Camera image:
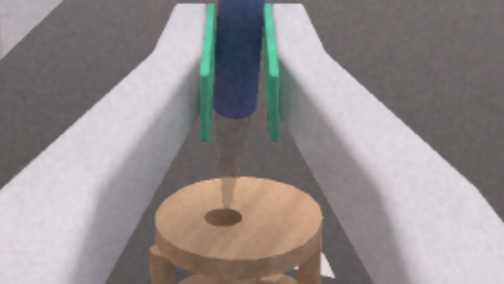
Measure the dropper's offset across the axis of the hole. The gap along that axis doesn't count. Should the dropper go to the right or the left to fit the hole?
It should go to the left.

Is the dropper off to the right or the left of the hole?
It's off to the right.

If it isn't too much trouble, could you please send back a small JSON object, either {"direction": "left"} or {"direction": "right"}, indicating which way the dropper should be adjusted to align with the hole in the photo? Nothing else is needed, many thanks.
{"direction": "left"}

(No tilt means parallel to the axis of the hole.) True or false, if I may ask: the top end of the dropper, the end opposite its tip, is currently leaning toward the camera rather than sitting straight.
True

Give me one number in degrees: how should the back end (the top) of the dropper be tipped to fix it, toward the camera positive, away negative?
-4.7°

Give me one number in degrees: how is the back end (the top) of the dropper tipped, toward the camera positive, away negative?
+4.7°

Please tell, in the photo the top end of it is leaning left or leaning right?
right

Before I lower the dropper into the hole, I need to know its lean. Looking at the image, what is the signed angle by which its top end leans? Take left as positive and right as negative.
-3.9°

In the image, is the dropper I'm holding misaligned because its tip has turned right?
No
